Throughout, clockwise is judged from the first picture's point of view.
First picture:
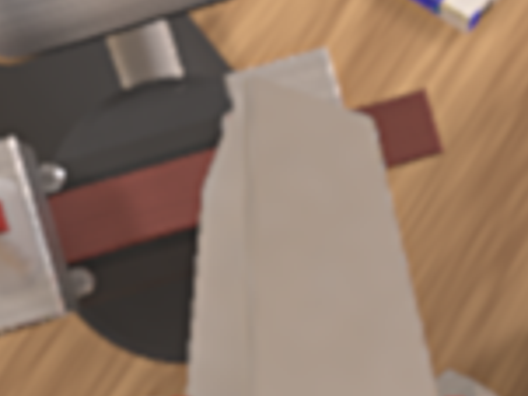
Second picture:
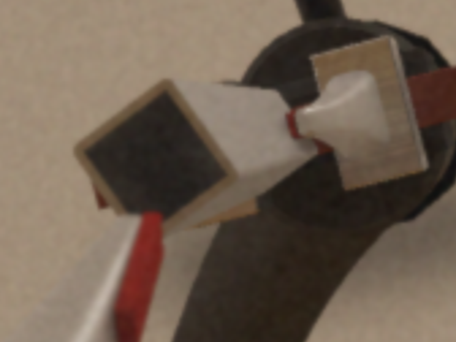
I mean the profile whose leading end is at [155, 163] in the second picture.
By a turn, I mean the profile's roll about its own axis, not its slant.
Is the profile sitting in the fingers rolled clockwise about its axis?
Yes
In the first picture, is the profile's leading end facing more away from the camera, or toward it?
Away
